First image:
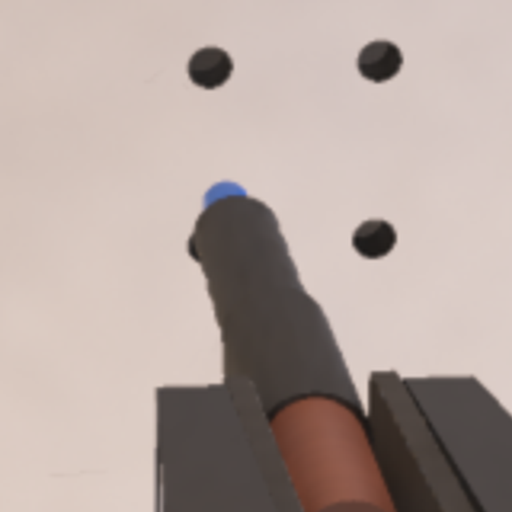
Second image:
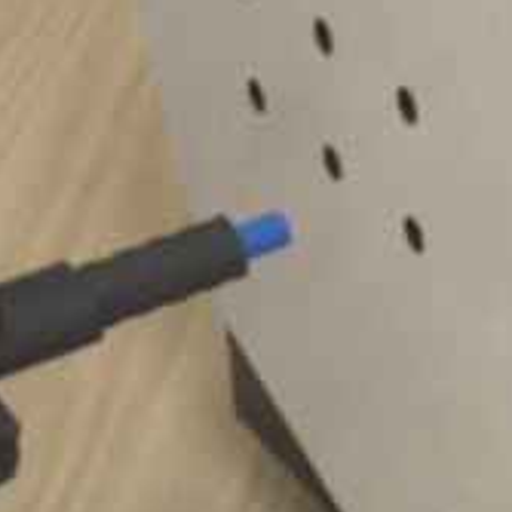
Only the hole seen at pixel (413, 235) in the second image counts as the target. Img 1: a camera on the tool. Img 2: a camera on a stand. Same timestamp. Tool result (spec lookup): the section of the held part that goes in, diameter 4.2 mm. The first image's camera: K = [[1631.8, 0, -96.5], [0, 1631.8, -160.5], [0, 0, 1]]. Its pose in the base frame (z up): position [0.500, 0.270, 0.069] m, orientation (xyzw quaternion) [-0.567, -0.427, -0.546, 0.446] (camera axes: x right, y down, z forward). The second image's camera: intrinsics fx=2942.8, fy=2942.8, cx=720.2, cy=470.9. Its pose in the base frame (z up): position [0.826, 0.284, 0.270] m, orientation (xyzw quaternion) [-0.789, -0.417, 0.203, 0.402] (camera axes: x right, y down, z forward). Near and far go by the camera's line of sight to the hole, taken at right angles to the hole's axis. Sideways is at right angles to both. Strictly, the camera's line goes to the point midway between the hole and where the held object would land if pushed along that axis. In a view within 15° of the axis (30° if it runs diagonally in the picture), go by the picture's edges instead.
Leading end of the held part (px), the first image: [225, 201]
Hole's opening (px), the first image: [209, 245]
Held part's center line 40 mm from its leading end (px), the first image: [317, 472]
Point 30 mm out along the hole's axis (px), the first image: [277, 422]
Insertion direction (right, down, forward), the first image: [0.00, -0.24, 0.97]
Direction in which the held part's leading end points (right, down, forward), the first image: [0.04, -0.24, 0.97]
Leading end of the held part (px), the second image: [283, 227]
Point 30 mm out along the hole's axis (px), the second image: [168, 317]
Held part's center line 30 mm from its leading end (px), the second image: [35, 318]
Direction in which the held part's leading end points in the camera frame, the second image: [0.82, -0.36, 0.44]
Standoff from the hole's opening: 11.0 mm
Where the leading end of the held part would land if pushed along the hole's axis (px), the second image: [369, 199]
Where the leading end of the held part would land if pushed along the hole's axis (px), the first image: [203, 150]

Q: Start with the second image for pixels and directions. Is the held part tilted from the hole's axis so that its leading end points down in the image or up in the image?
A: Up

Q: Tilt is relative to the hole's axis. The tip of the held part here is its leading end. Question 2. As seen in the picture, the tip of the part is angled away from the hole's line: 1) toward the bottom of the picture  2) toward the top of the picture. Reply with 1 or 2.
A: 2

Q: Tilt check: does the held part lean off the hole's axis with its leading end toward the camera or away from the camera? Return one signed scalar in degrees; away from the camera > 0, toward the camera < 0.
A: -1

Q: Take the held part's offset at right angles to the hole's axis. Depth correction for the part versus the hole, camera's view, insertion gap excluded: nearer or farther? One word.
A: nearer

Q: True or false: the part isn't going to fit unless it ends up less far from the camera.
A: True

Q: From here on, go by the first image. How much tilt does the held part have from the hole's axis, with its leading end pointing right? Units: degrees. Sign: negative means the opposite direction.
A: 2

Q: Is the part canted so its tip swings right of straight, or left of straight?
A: Right
